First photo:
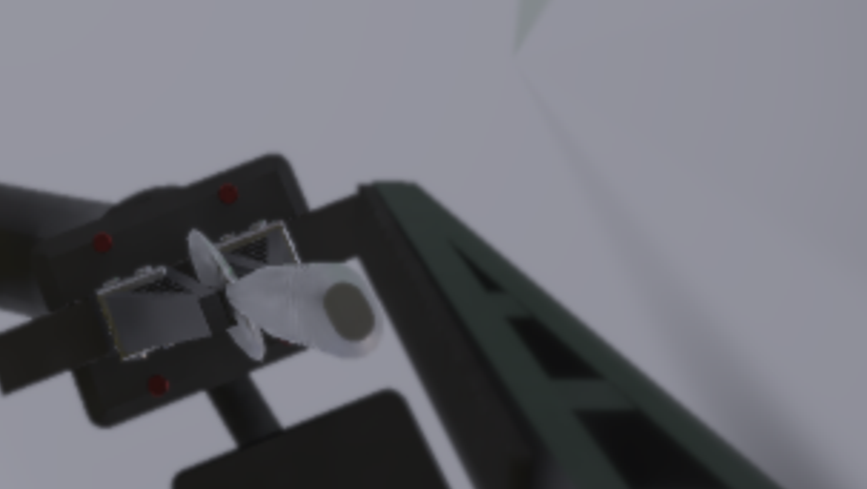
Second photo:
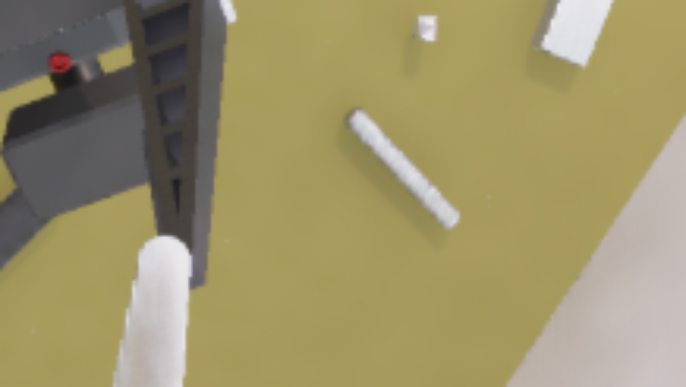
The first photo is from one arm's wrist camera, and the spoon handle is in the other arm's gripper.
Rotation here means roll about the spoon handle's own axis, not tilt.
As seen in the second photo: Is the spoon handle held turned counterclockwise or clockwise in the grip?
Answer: clockwise
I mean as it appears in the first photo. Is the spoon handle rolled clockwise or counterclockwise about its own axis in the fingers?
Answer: counterclockwise
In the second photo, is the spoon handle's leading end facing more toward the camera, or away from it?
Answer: away
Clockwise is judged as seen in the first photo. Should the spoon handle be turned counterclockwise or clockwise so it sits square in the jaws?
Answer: clockwise
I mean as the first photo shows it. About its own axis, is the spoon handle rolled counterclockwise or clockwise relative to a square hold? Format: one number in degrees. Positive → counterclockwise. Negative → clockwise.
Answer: 6
